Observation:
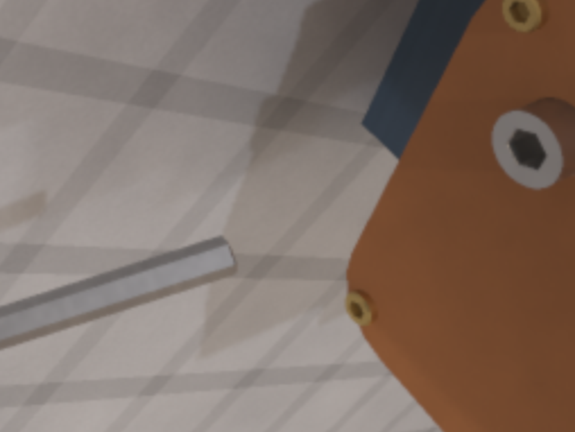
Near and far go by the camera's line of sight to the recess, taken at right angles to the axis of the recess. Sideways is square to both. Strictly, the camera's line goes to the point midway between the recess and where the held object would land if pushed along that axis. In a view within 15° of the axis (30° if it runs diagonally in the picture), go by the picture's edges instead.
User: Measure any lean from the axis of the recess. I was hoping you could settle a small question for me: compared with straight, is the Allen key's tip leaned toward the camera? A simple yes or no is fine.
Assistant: Yes
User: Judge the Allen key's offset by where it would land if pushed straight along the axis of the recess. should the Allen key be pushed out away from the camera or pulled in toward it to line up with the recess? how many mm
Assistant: pulled in toward the camera, 3.7 mm
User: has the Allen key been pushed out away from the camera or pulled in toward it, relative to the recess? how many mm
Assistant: pushed out away from the camera, 3.7 mm
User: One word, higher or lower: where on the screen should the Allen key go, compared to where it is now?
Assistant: lower
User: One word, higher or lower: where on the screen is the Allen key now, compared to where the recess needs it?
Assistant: higher
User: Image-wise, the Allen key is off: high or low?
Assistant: High
